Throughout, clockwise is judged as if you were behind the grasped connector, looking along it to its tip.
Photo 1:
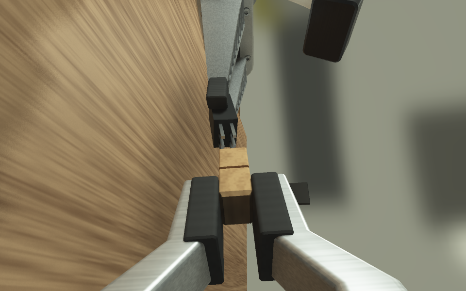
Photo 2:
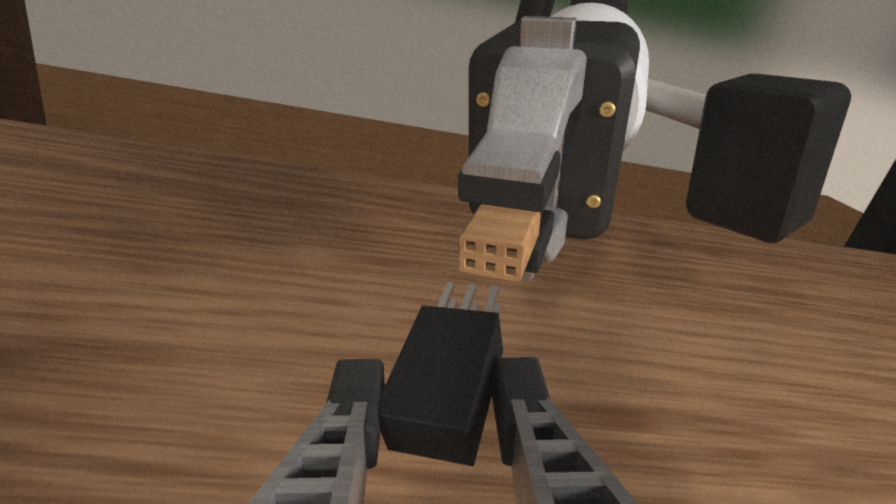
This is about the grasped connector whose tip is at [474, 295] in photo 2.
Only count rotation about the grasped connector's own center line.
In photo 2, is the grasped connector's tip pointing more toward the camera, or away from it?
away

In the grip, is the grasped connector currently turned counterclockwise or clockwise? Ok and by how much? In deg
10° counterclockwise
